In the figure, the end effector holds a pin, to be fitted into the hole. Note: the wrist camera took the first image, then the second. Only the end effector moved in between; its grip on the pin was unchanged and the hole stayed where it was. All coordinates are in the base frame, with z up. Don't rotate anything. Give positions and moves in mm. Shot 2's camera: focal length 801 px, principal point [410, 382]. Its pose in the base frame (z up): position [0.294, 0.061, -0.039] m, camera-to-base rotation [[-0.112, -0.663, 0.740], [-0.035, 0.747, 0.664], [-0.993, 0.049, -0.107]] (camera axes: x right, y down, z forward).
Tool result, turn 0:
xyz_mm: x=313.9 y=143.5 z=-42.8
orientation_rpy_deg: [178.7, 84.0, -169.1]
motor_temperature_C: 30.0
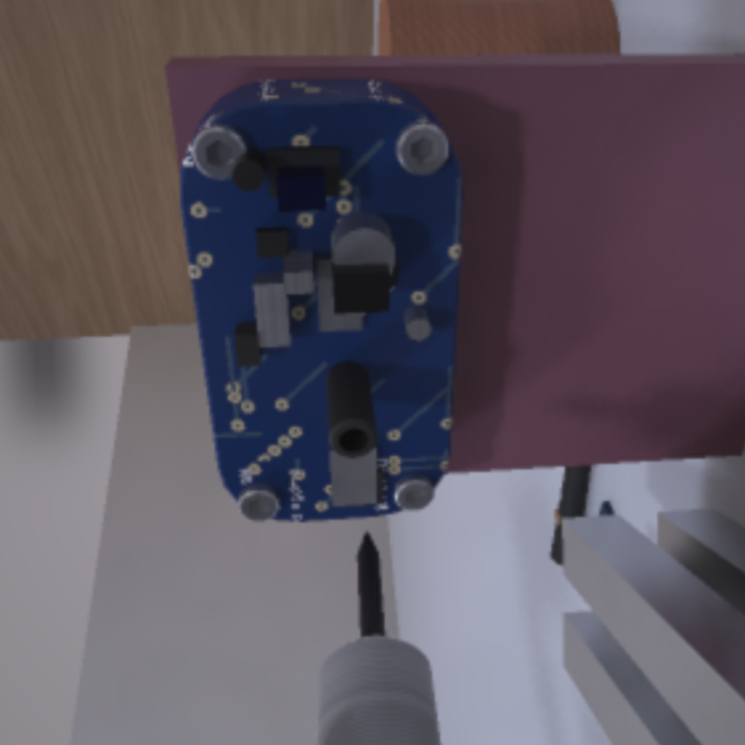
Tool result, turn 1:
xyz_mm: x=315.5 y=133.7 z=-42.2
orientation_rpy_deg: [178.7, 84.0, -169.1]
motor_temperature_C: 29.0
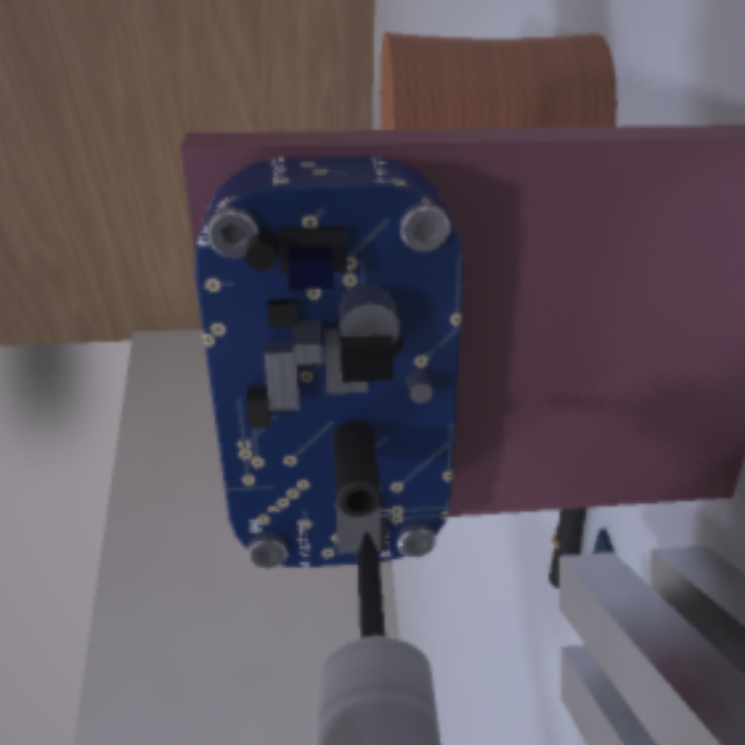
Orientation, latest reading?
[178.7, 84.0, -169.1]
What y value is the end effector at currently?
133.7 mm
